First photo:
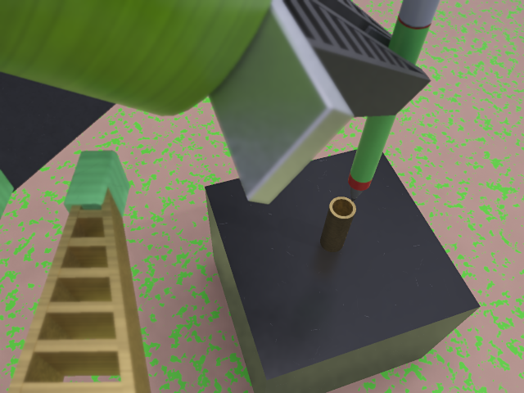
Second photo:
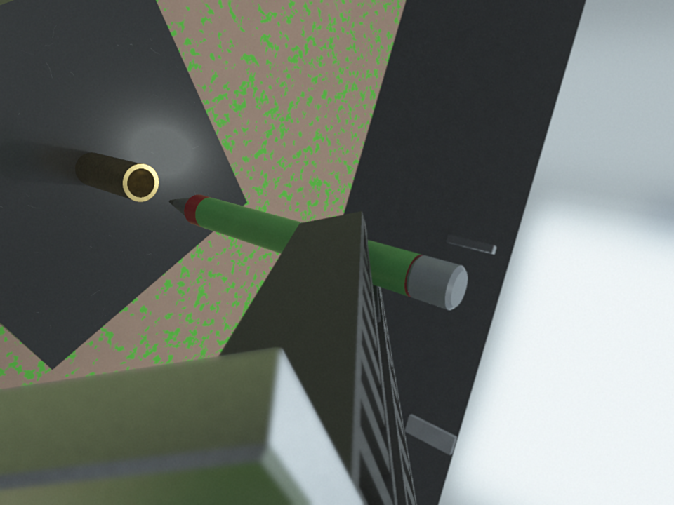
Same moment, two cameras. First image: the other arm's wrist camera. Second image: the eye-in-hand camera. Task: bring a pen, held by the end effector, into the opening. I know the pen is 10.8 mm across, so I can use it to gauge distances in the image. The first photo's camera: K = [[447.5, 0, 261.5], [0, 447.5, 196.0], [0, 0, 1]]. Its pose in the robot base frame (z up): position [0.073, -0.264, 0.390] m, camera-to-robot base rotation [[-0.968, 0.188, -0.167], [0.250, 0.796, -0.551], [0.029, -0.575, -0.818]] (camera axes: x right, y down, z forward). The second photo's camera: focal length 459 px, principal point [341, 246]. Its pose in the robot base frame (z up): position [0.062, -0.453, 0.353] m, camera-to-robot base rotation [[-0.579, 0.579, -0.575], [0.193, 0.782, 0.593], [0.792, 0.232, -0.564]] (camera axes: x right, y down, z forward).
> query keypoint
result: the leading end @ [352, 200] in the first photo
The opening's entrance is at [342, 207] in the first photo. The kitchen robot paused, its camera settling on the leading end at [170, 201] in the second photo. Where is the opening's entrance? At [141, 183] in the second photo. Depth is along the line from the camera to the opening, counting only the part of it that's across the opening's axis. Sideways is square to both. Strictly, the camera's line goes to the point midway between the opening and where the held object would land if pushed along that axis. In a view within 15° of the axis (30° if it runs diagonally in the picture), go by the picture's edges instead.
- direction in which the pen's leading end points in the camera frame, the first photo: [-0.03, 0.57, 0.82]
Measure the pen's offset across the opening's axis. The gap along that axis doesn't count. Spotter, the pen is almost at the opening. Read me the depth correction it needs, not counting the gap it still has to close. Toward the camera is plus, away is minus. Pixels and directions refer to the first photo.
-4.3 mm
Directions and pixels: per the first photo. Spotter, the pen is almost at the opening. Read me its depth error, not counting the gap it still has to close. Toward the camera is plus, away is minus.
+4.3 mm
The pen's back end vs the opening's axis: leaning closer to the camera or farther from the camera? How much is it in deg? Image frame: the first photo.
0°
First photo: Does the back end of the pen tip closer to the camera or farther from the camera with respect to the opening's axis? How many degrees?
0°
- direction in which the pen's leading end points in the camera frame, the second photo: [-0.79, -0.23, 0.56]
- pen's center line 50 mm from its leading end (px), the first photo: [375, 133]
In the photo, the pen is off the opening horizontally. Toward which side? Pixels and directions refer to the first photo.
The right side
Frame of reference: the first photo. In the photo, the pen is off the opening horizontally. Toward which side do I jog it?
The left side
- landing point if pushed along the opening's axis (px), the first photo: [347, 215]
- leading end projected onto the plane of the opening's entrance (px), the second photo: [148, 194]
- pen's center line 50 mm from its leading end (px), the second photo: [264, 229]
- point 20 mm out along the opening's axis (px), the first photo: [349, 185]
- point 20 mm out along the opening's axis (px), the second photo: [171, 191]
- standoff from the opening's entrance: 14.2 mm
